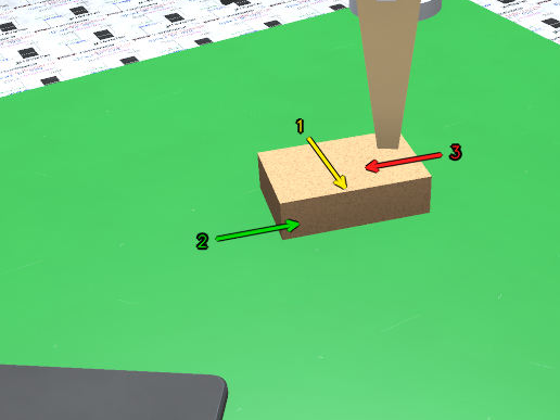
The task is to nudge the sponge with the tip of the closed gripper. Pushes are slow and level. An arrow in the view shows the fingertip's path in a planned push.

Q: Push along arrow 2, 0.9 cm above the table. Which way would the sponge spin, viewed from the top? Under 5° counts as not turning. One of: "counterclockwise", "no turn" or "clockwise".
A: counterclockwise
